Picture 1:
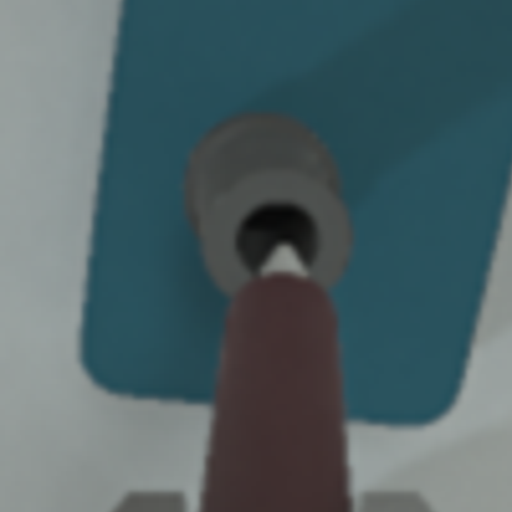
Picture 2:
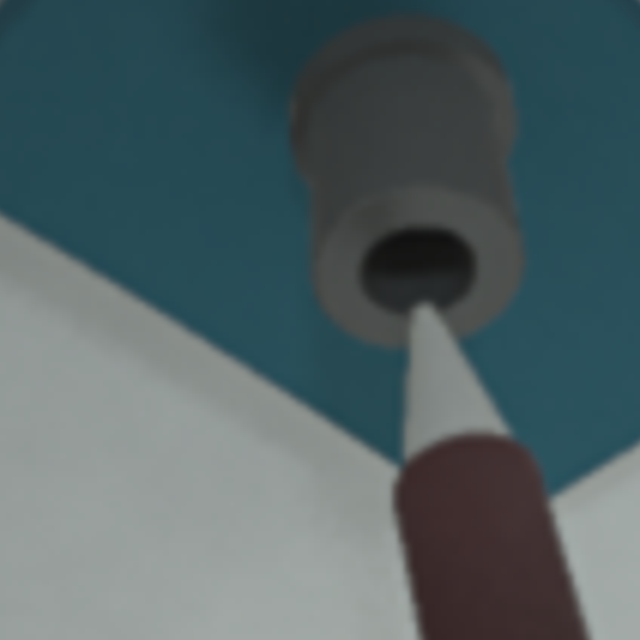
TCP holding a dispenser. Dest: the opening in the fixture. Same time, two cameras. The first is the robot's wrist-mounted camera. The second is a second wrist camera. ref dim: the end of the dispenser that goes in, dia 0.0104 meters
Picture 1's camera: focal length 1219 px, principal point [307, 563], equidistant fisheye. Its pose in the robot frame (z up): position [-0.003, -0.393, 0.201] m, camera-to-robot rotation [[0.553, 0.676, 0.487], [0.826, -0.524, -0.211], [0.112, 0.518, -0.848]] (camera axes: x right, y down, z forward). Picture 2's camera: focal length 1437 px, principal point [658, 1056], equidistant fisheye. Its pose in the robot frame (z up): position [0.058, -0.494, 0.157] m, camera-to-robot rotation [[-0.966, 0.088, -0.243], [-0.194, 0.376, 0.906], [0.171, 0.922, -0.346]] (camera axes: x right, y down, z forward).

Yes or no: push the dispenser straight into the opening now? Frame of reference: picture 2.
No. Swing the dispenser's back end 4 degrees to the left and 5 degrees further from the camera, pivoting on its tip. Then slide it straight in.
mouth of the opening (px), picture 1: [278, 241]
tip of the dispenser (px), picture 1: [284, 252]
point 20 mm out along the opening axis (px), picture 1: [293, 287]
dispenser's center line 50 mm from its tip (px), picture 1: [279, 411]
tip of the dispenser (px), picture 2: [423, 313]
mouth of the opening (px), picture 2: [418, 271]
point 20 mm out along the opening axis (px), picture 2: [434, 406]
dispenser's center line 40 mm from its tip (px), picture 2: [495, 604]
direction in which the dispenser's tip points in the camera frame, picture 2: [-0.24, -0.88, 0.41]
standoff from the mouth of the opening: 0.006 m
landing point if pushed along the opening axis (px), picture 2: [419, 274]
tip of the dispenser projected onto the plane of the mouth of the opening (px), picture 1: [279, 239]
